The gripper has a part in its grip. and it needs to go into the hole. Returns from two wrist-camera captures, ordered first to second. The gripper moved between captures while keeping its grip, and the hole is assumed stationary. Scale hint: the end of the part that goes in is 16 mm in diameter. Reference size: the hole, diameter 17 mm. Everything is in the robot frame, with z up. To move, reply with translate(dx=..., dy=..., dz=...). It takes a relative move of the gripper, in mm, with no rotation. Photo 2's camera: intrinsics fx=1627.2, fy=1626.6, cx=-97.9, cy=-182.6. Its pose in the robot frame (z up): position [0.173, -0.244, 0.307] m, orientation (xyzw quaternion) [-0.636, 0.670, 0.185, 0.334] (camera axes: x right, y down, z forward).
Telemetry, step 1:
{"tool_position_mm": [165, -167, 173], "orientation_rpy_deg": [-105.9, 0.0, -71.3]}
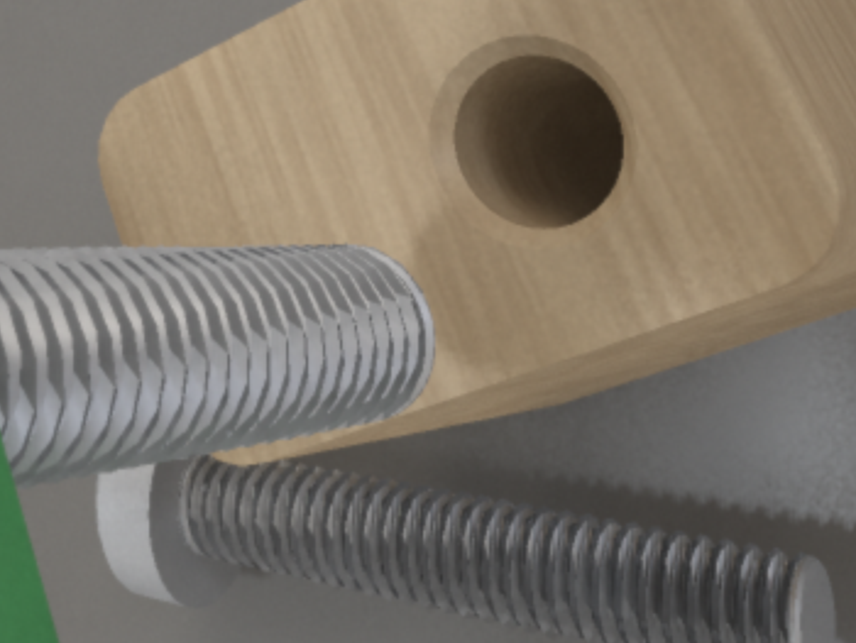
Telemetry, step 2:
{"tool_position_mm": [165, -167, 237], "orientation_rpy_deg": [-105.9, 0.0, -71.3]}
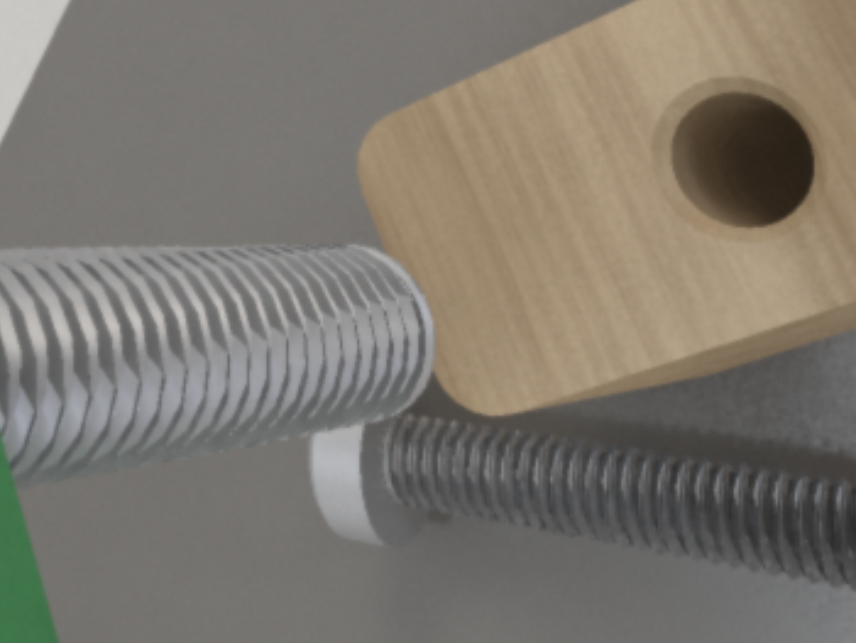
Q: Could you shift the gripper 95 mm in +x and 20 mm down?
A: translate(dx=95, dy=0, dz=-20)
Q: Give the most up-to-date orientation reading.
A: [-105.9, 0.0, -71.3]
